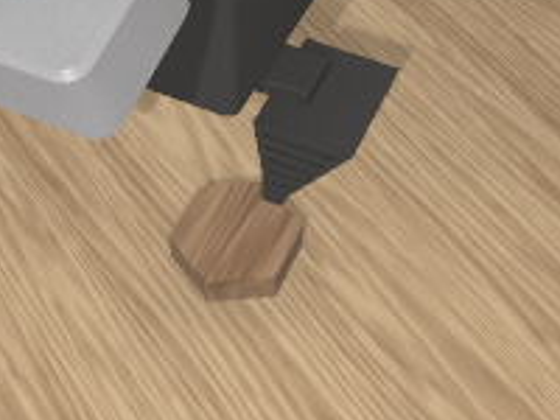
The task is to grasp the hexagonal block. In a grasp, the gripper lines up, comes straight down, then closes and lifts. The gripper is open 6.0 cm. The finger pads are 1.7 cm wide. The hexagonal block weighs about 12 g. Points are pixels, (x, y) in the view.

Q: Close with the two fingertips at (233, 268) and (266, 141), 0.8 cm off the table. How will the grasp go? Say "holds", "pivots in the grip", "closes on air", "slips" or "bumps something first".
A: bumps something first
